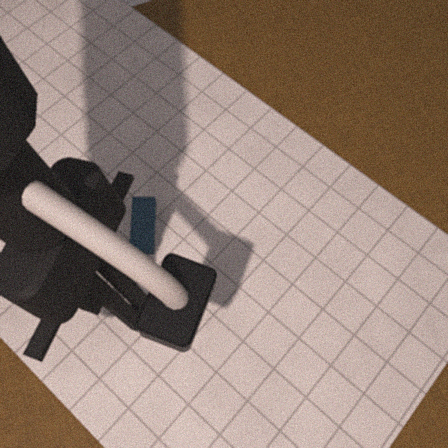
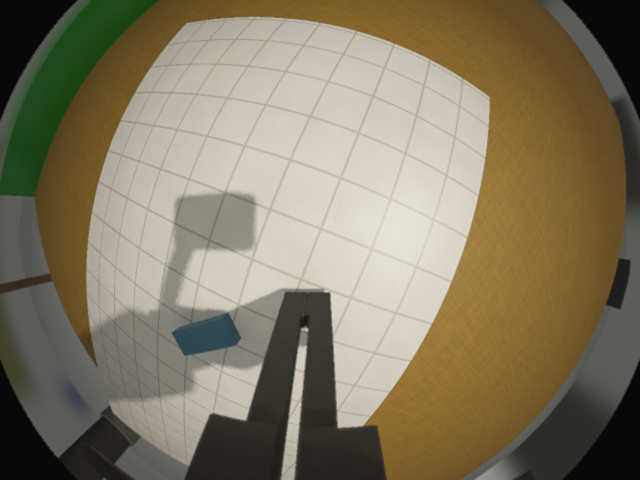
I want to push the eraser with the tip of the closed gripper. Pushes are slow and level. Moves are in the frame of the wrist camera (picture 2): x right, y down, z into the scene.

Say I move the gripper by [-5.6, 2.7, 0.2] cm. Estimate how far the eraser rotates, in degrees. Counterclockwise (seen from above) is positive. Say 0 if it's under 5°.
0

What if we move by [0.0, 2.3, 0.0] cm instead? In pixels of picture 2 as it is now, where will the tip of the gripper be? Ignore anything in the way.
[308, 333]

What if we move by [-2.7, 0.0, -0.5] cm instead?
[263, 299]

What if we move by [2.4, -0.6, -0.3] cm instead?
[348, 290]
